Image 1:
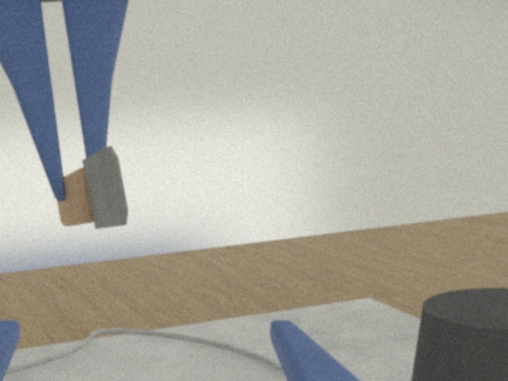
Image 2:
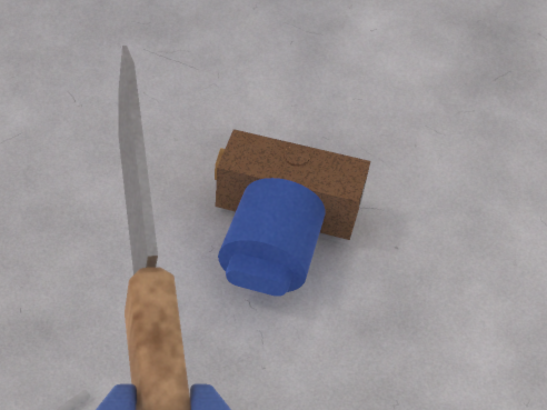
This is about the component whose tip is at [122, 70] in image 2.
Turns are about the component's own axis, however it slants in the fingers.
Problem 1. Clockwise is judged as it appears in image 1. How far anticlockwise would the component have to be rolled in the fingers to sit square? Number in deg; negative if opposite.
-6
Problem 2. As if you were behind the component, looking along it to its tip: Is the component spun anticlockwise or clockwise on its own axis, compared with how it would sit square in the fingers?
Clockwise
